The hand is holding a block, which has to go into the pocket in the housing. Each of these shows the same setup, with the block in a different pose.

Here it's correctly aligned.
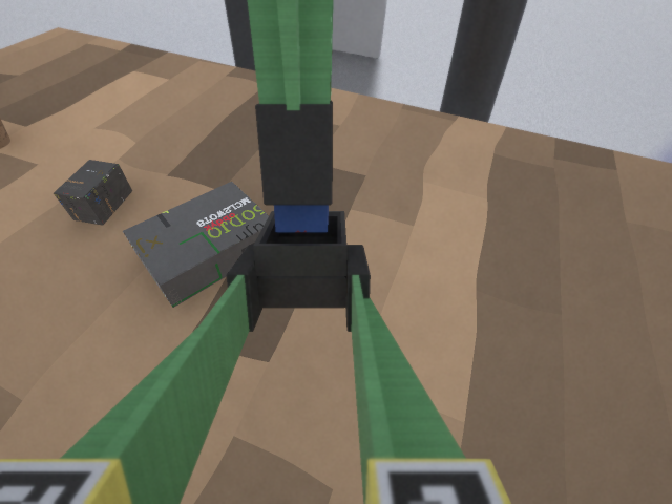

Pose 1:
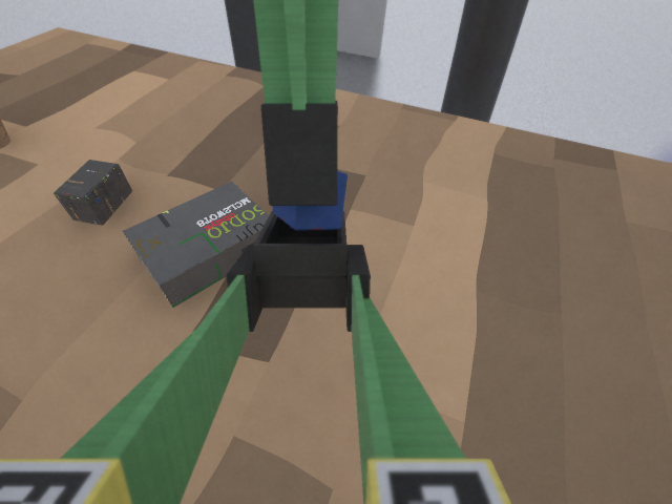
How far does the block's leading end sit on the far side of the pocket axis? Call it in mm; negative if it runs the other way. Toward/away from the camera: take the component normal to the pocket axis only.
0
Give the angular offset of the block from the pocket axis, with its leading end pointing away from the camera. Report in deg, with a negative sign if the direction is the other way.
-5
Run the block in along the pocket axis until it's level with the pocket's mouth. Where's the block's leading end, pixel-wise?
(305,226)
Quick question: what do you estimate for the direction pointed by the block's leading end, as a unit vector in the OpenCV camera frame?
[-0.12, 0.94, 0.32]

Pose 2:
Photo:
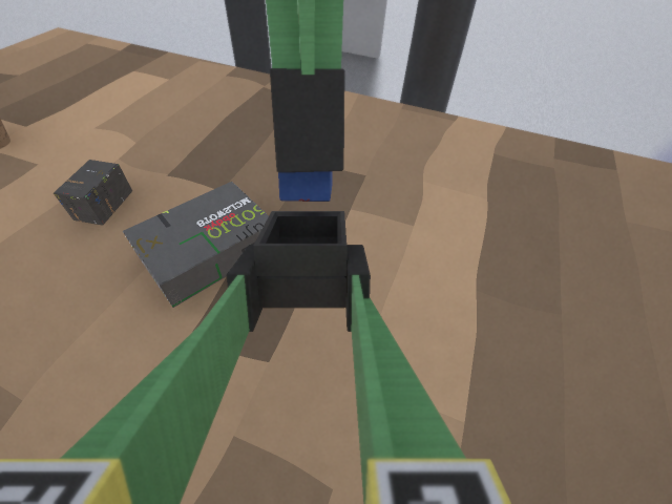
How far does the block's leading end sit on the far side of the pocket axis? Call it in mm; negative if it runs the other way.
7
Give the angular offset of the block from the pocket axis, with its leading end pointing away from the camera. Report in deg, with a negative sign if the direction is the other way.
-1
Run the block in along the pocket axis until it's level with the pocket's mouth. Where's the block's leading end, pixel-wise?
(308,219)
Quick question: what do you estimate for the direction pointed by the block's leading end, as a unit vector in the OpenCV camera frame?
[-0.01, 0.91, 0.41]

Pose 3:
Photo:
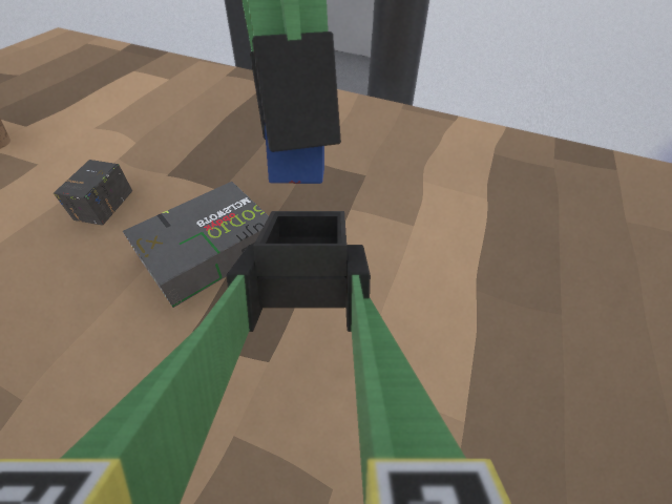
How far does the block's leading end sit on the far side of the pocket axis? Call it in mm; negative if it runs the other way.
3
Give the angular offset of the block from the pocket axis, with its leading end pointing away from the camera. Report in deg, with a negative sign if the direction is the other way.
0
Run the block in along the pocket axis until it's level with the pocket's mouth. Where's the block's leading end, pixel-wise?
(301,223)
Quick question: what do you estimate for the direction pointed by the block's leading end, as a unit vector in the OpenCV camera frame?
[0.00, 0.91, 0.42]

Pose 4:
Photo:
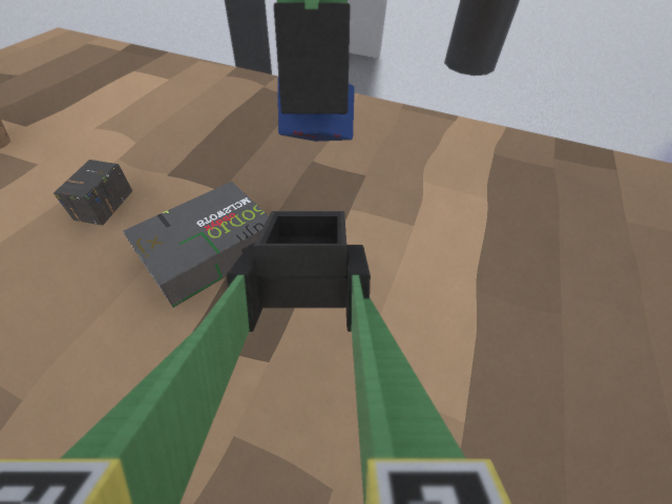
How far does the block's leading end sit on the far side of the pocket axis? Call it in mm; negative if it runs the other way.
14
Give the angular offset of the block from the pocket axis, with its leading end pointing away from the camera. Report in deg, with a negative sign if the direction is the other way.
-13
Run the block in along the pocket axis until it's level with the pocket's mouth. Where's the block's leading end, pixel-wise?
(318,214)
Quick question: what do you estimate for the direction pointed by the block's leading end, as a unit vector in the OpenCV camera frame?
[-0.02, 0.98, 0.20]

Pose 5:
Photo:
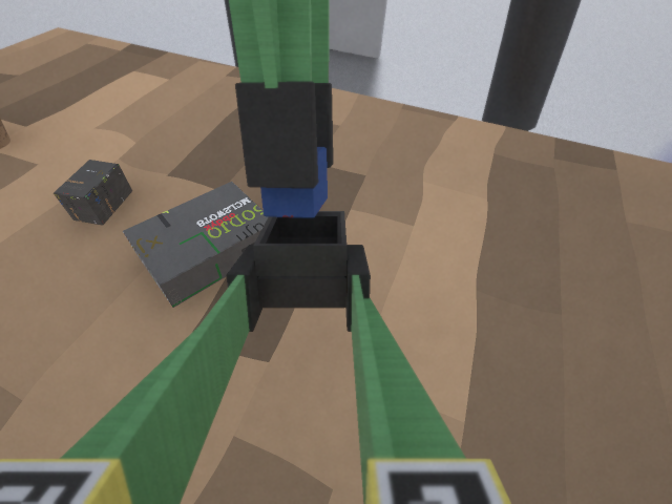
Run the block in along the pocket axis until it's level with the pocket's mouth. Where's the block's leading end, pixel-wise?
(298,226)
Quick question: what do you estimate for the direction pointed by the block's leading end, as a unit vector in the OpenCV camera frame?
[0.02, 0.91, 0.42]

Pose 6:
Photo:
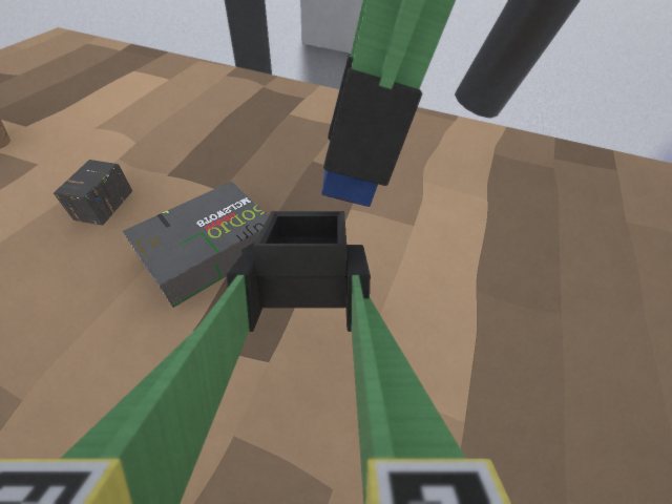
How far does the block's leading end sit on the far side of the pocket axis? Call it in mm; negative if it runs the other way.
7
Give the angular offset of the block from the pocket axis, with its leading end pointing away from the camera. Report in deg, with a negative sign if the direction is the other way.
11
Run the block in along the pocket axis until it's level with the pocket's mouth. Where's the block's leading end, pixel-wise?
(345,219)
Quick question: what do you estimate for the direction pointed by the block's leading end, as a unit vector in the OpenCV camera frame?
[-0.26, 0.79, 0.56]

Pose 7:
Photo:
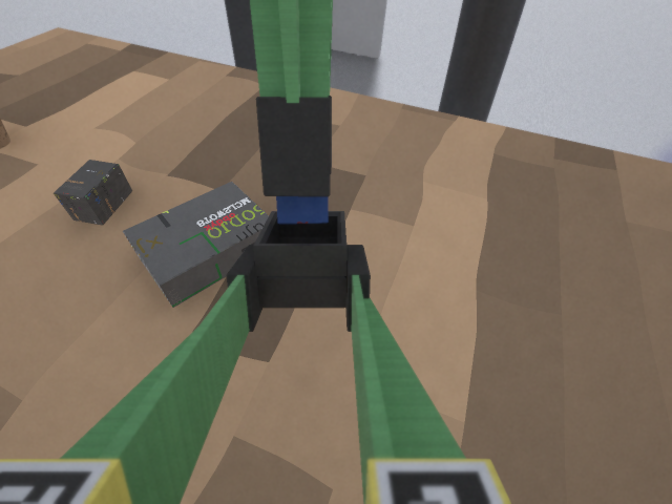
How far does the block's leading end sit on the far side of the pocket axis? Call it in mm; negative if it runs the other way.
5
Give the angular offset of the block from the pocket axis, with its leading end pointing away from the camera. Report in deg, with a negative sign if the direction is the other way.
0
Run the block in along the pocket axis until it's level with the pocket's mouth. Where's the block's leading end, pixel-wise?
(303,221)
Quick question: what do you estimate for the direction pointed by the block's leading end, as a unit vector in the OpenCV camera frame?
[-0.01, 0.91, 0.42]
